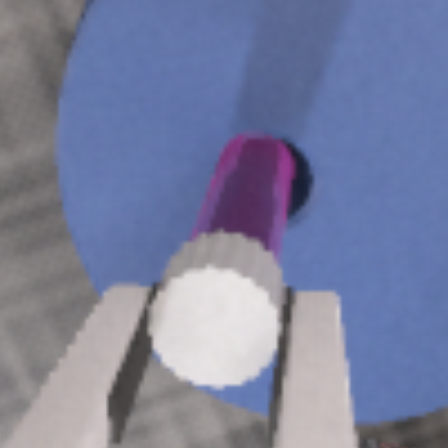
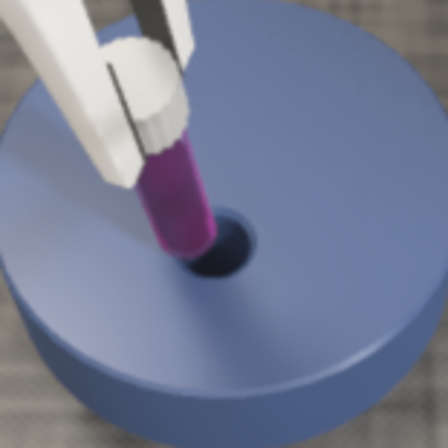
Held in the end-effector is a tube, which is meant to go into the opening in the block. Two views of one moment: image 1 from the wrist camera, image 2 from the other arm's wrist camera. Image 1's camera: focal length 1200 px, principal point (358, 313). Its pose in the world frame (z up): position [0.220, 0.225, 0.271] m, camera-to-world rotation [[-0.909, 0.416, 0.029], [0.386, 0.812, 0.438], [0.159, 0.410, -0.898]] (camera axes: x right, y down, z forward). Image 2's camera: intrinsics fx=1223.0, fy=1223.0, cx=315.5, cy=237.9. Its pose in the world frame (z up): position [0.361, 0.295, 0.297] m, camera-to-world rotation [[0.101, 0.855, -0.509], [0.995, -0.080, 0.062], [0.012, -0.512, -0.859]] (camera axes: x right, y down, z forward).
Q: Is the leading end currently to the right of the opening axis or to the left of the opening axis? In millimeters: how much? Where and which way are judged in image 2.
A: 5.3 mm left

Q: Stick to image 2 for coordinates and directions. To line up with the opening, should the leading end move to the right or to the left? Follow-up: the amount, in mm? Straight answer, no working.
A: 5.3 mm right

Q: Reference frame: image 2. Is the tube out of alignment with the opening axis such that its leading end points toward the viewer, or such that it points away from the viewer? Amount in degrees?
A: 7.9° away

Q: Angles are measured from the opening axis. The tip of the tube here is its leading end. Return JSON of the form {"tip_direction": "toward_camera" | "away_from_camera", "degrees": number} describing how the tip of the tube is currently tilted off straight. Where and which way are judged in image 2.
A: {"tip_direction": "away_from_camera", "degrees": 7.9}
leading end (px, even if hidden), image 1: (256, 166)
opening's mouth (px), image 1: (268, 183)
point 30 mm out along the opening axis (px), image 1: (287, 248)
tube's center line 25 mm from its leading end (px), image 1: (242, 218)
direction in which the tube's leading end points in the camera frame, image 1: [0.00, -0.41, 0.91]
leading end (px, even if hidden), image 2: (186, 232)
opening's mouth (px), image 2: (214, 242)
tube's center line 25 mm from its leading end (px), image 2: (167, 180)
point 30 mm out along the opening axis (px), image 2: (204, 160)
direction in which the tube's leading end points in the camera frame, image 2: [0.04, 0.38, 0.92]
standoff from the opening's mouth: 5.3 mm
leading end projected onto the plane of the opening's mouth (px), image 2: (188, 246)
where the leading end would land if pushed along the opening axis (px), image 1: (253, 157)
